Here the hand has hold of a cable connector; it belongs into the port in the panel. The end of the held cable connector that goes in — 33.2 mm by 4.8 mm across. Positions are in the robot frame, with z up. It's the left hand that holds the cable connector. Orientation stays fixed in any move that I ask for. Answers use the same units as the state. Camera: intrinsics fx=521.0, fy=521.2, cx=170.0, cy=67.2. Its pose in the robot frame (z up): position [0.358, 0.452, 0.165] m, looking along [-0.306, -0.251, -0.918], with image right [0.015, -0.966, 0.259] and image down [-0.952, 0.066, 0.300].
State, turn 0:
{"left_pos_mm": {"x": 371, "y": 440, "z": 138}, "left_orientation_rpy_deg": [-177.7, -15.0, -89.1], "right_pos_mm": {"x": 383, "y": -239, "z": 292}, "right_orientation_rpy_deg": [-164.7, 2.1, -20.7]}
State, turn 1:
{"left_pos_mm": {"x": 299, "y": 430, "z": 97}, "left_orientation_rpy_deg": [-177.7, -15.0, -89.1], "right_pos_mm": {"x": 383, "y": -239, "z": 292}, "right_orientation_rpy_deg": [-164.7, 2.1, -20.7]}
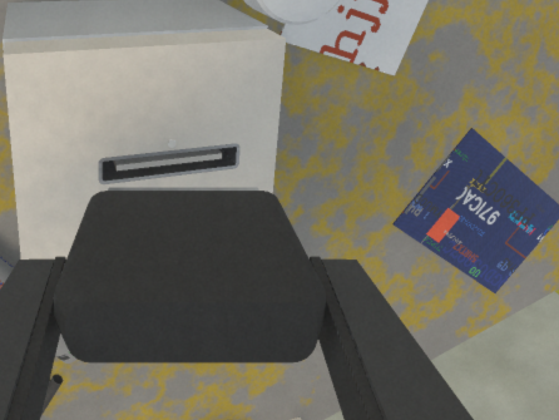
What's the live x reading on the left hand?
299
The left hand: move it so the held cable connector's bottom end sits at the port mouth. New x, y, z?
{"x": 301, "y": 429, "z": 85}
